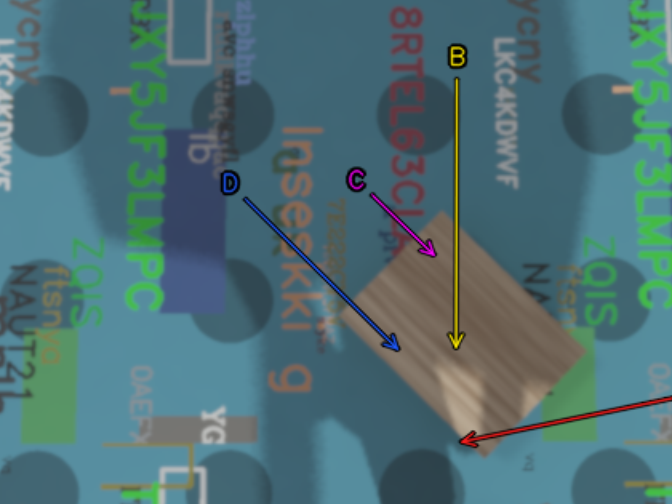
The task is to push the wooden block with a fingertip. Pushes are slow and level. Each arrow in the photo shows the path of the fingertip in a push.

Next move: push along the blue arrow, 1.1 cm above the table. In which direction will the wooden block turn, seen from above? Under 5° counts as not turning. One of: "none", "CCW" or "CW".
CCW
